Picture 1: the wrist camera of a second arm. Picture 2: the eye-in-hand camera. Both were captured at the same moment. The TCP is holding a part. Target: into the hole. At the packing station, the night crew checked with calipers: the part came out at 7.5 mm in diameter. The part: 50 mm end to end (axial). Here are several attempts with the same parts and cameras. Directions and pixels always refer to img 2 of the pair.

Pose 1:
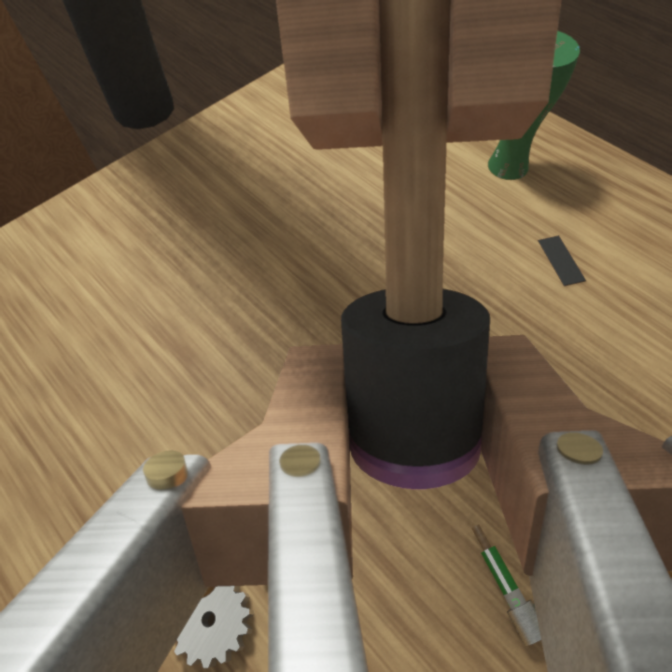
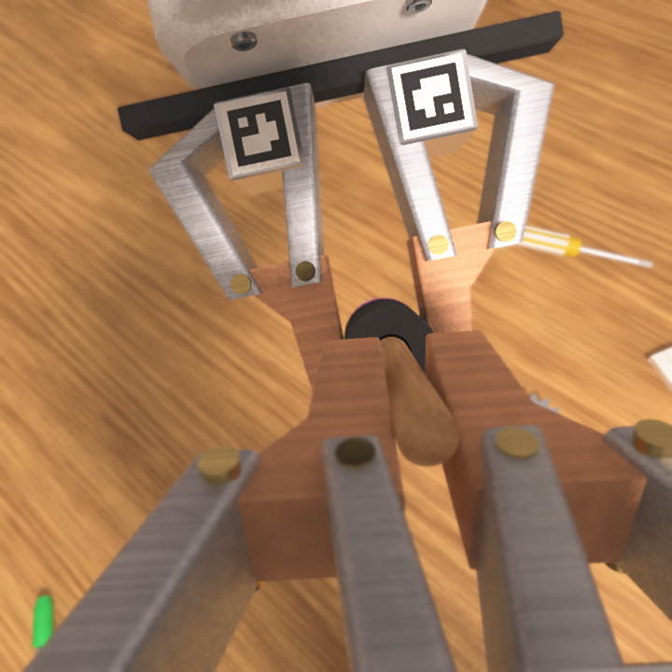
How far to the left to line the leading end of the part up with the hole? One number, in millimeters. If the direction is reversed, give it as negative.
0.0
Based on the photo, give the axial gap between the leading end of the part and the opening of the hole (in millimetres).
0.2 mm

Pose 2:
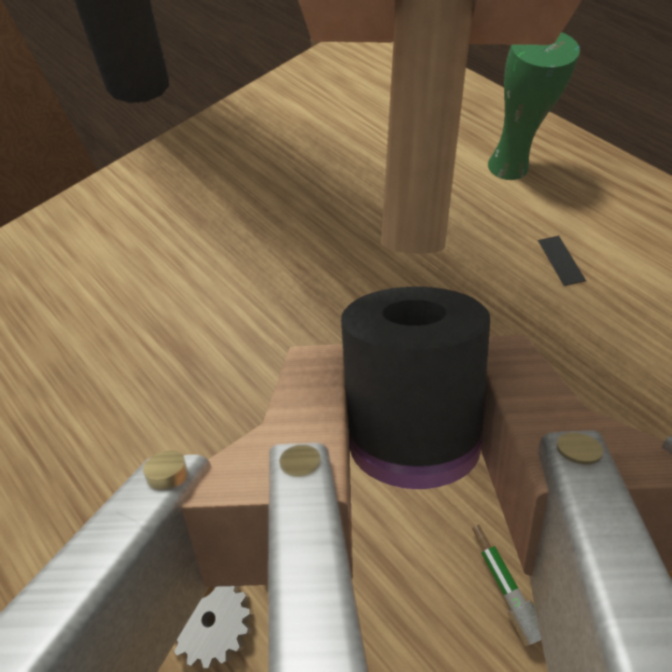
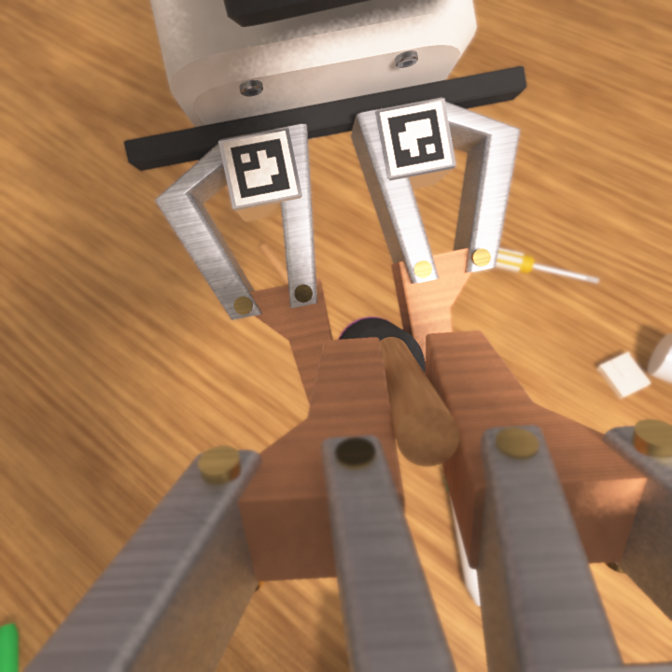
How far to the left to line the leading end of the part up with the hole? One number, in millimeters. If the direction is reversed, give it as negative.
-0.2
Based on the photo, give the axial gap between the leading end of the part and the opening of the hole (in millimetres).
11.2 mm

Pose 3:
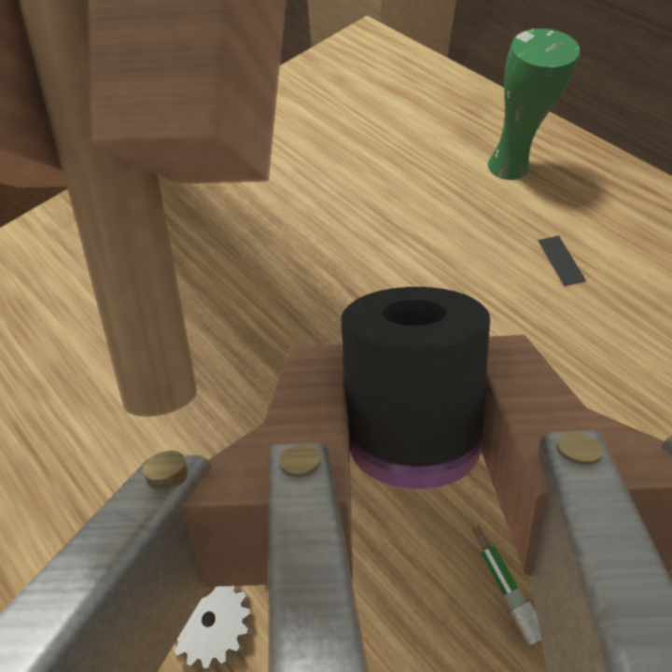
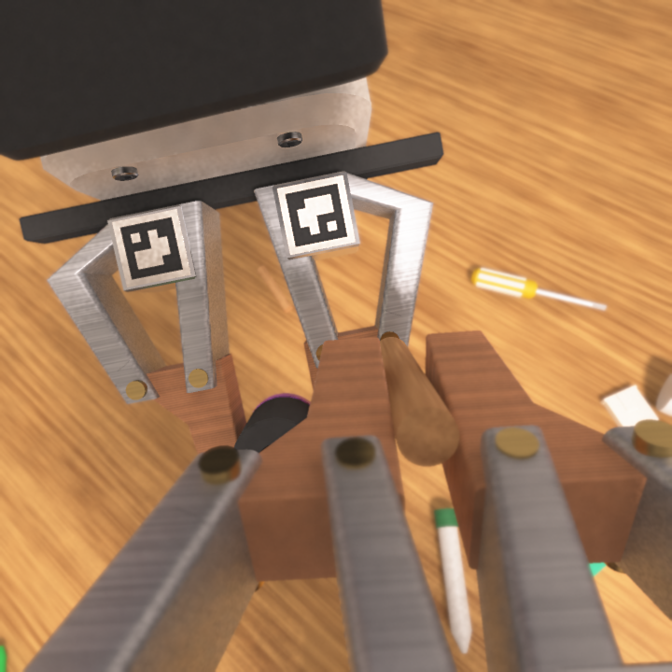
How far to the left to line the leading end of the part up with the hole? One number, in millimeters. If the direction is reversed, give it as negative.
+24.5
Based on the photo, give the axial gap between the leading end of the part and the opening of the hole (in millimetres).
0.5 mm

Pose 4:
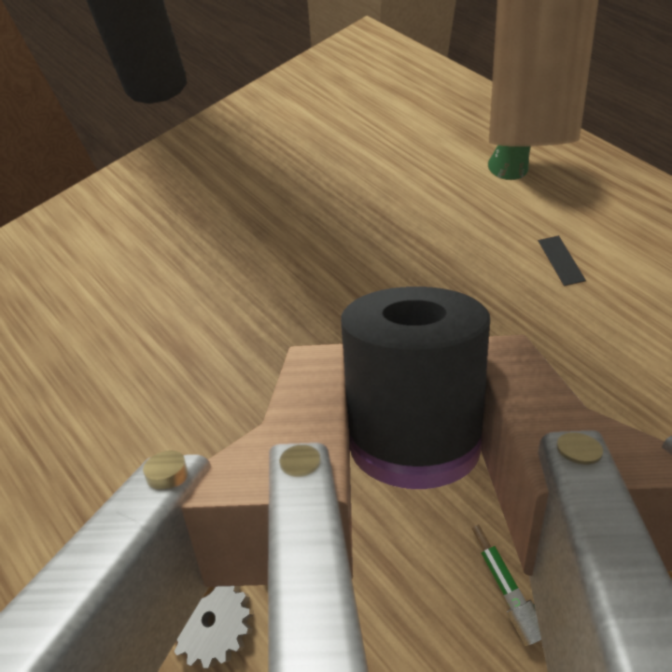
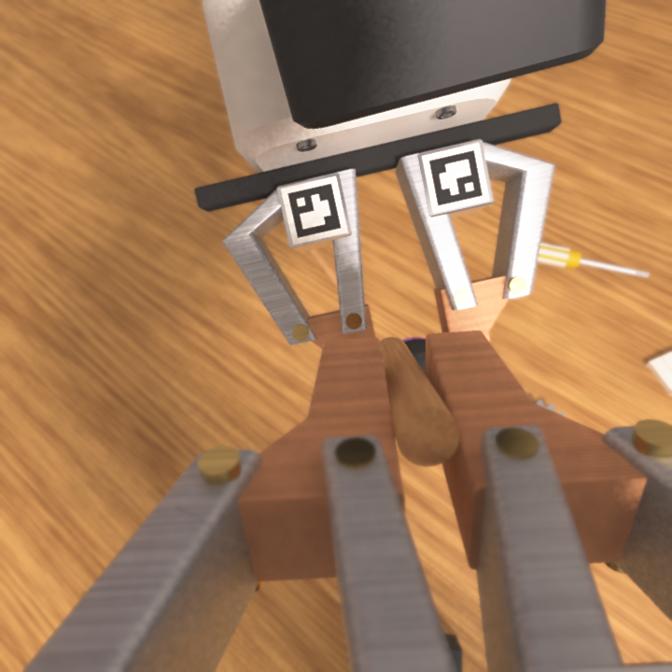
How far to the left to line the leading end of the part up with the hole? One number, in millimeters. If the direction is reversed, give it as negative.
-11.7
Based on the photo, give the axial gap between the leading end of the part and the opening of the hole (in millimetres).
23.3 mm

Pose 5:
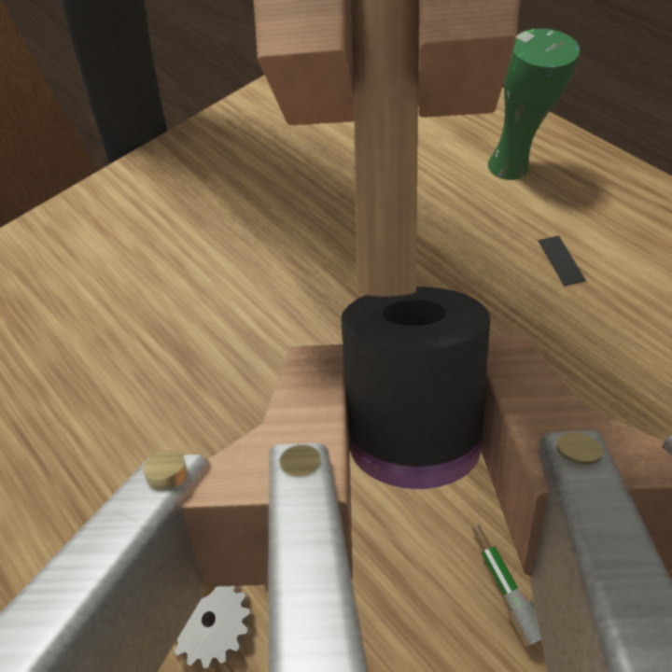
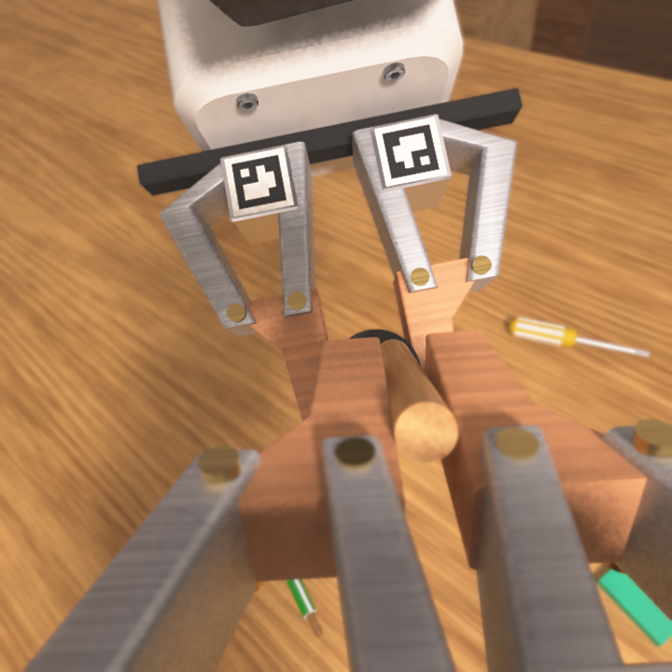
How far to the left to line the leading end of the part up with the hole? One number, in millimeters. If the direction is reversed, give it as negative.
+3.3
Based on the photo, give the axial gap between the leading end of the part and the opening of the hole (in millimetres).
4.7 mm

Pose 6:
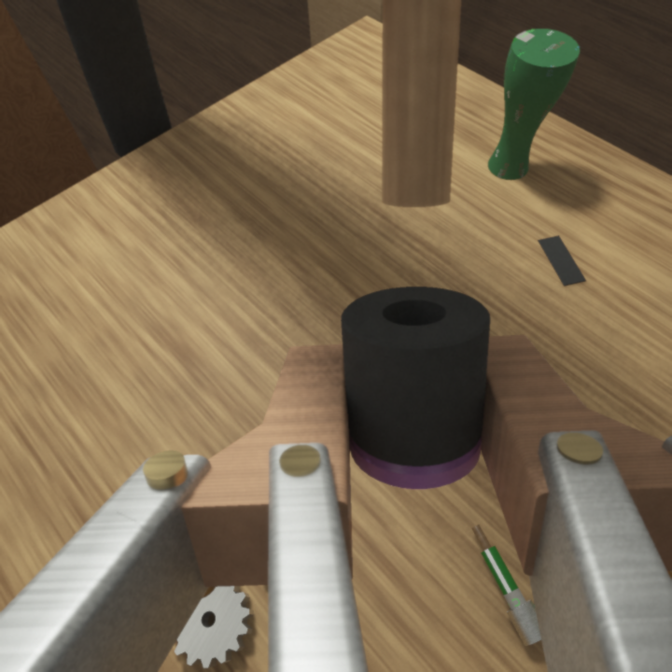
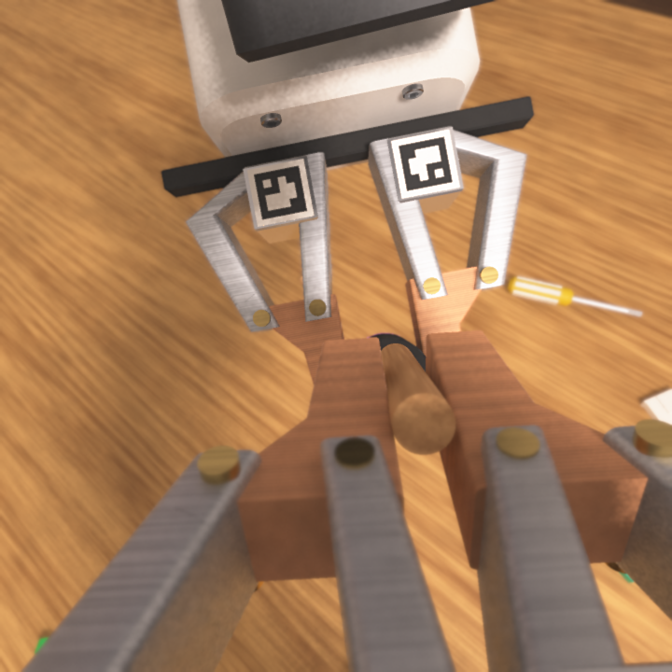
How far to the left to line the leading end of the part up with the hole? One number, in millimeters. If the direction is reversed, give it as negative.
-0.6
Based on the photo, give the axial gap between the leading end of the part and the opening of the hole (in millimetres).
16.5 mm
